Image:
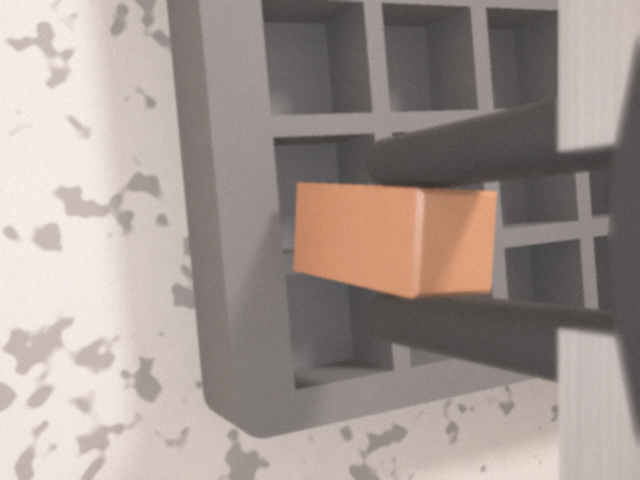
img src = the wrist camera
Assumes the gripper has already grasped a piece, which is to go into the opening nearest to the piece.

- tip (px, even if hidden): x=329, y=226
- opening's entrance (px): x=330, y=191
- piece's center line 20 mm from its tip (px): x=382, y=233
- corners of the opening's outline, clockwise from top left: x=272, y=137, x=374, y=133, x=383, y=242, x=283, y=253
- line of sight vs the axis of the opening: 27 deg
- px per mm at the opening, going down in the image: 4.2
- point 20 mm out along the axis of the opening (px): x=371, y=186
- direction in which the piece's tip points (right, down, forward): [-0.54, -0.09, 0.84]
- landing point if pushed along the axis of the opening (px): x=324, y=226
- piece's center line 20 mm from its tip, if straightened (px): x=372, y=225
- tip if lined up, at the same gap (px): x=335, y=191
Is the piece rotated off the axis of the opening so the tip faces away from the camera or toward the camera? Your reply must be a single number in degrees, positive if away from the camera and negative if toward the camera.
-7
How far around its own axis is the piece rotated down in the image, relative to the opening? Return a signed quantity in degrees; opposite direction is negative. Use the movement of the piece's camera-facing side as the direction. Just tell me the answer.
-5
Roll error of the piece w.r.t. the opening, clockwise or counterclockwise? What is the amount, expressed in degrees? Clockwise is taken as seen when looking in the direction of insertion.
5 deg clockwise
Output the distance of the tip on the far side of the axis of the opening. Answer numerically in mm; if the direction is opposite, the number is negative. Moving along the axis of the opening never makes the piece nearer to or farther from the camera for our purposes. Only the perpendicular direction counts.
-2.3
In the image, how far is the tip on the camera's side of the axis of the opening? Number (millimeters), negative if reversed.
+2.3
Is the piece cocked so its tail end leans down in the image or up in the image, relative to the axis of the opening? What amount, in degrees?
6 deg down
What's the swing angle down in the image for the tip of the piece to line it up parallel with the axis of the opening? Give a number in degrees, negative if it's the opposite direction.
+6
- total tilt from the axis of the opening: 9 deg
